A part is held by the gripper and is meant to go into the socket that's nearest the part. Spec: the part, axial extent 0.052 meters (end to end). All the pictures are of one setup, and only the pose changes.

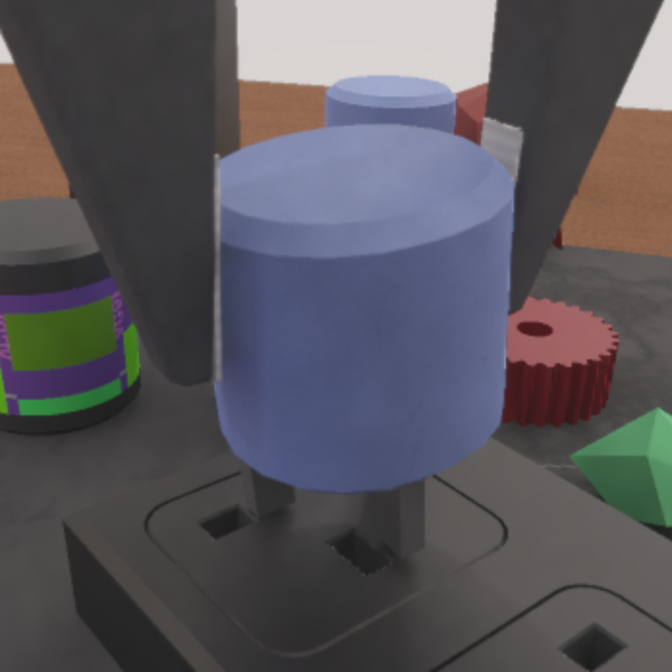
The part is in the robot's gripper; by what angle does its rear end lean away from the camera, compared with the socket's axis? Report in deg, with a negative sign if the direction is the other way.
-4
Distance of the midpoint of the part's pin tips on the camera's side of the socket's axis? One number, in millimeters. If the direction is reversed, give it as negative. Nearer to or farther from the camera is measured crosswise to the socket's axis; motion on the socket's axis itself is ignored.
-1.7
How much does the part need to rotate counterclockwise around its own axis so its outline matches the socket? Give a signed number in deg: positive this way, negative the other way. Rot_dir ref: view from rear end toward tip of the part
8
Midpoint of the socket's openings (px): (326, 525)

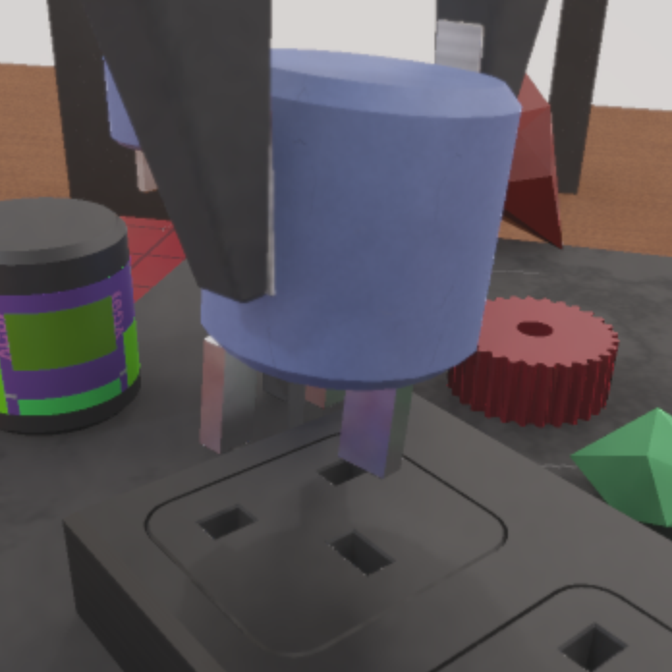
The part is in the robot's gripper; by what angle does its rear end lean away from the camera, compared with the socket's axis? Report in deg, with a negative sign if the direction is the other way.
4
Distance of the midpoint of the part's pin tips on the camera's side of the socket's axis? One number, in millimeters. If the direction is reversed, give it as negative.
-4.3
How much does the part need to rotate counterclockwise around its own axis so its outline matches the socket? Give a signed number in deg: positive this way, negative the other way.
-11
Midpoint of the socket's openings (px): (326, 525)

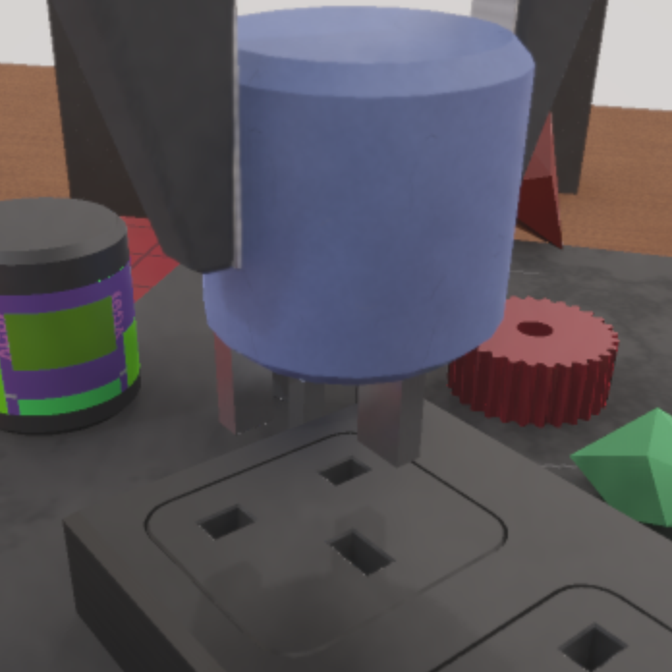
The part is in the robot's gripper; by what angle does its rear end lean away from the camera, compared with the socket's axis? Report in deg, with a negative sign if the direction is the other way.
-3
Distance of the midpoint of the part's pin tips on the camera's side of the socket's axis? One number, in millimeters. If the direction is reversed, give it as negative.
-1.6
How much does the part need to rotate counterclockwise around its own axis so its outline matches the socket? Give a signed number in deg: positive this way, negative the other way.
0
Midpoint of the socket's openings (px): (326, 525)

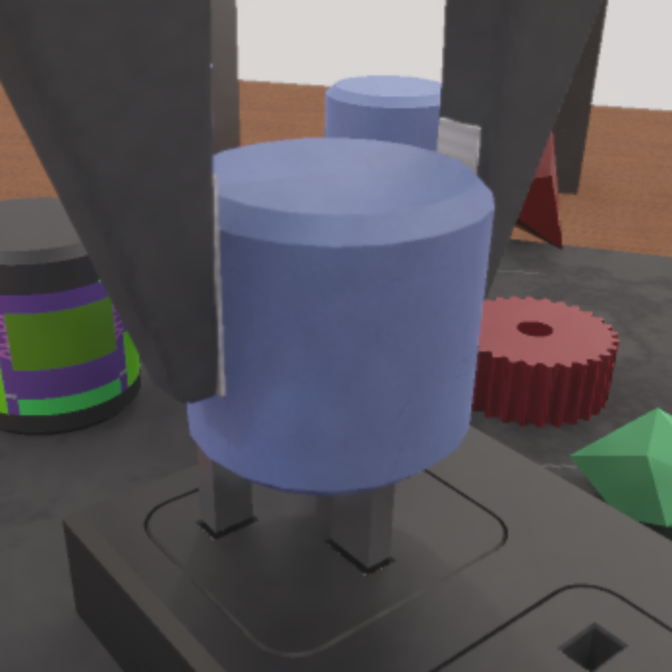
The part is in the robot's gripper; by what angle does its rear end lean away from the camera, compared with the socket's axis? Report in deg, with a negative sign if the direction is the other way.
0
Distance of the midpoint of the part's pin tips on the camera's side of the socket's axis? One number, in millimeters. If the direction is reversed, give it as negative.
0.0
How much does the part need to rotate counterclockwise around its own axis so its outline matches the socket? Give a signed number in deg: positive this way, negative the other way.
0
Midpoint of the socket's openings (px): (326, 525)
